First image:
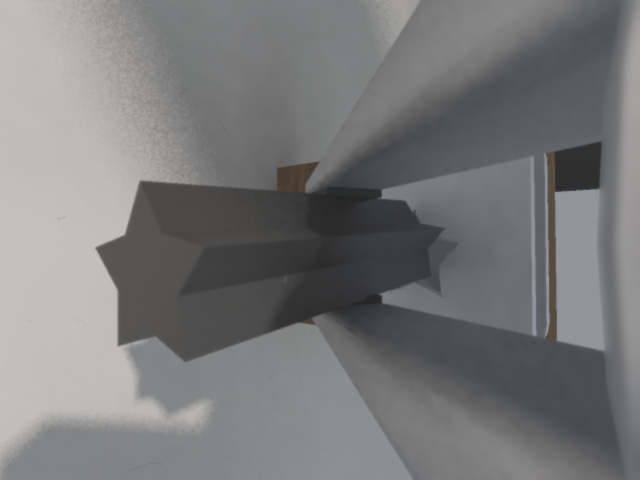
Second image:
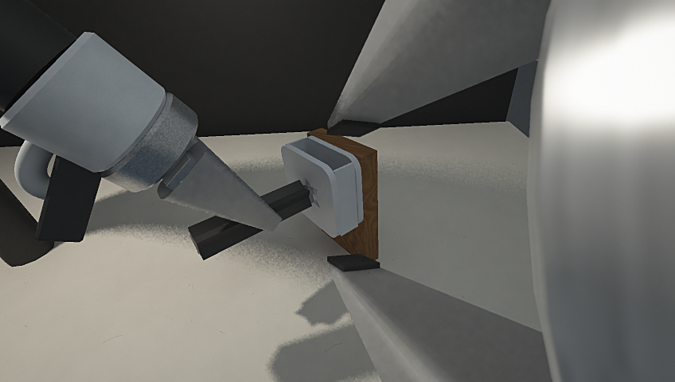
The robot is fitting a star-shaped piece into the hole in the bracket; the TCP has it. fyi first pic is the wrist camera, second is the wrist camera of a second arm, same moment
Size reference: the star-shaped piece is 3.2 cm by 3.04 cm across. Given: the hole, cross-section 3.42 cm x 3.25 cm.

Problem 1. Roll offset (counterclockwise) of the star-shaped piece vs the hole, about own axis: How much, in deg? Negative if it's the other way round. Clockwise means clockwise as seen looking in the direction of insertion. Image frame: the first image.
0.0

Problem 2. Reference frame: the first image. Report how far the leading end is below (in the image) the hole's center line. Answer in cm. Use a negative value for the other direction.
-0.6

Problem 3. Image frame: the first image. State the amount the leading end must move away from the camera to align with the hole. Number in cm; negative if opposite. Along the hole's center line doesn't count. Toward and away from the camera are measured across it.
-0.1

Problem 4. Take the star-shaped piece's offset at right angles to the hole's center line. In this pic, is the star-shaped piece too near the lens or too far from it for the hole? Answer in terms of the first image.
Too far

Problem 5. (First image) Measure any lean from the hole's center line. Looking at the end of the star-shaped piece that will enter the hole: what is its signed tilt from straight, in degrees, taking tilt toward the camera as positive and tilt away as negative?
-2.2°

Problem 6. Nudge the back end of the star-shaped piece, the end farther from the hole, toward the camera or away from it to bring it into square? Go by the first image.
Away from it

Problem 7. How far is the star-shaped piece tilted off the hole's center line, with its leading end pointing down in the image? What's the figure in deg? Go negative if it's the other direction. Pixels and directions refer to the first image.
-2.7

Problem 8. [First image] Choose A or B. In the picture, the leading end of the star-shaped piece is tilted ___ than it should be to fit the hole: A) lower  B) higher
B
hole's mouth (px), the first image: (415, 256)
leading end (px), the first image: (406, 241)
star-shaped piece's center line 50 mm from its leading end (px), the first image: (343, 250)
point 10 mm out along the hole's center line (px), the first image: (404, 257)
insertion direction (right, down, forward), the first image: [0.59, 0.00, 0.80]
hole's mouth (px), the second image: (310, 193)
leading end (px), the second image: (304, 193)
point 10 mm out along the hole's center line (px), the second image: (302, 196)
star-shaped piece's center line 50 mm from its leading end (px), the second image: (263, 212)
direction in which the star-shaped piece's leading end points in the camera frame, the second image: [0.76, -0.38, 0.53]
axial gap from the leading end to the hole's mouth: 0.4 cm
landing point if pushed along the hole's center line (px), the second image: (307, 192)
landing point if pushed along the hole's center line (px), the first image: (411, 241)
